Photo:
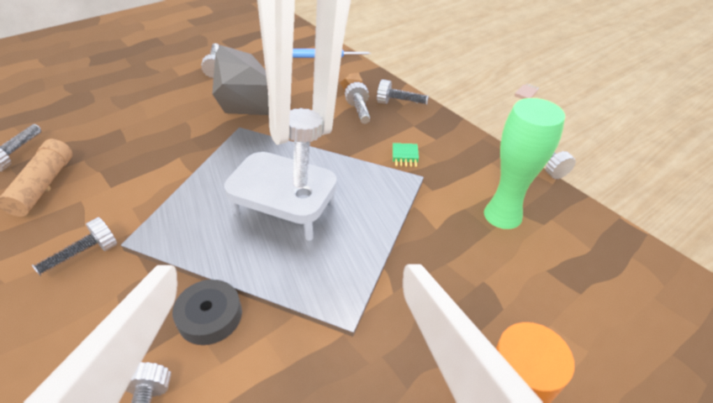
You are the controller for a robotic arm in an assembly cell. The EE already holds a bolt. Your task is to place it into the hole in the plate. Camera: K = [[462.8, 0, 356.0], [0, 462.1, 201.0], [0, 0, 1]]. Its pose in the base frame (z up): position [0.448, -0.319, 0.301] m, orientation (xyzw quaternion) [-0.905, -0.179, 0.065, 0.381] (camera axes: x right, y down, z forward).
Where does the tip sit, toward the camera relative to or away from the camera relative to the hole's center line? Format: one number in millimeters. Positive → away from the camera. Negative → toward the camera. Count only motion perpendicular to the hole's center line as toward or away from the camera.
-15
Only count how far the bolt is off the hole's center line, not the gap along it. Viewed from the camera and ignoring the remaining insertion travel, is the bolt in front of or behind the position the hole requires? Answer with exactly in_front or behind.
in_front
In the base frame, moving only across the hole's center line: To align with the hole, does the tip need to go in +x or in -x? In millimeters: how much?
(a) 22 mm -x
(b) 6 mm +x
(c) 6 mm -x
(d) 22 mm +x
c
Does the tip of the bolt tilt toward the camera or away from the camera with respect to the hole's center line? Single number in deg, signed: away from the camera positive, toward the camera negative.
-3
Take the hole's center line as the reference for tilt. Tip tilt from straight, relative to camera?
3° toward the camera.
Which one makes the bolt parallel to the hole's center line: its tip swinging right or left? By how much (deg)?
6 degrees right
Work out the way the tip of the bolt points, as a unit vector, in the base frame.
[-0.06, -0.10, -0.99]
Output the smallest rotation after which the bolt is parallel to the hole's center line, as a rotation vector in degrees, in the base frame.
[6, -4, 0]
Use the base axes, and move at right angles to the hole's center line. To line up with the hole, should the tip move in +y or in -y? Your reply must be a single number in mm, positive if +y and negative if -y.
14
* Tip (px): (300, 183)
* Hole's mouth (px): (303, 192)
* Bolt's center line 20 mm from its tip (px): (301, 153)
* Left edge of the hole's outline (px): (295, 192)
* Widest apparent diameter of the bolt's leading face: 14 px
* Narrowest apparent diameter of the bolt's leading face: 9 px
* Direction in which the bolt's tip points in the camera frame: [-0.11, 0.75, 0.65]
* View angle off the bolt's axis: 51 degrees
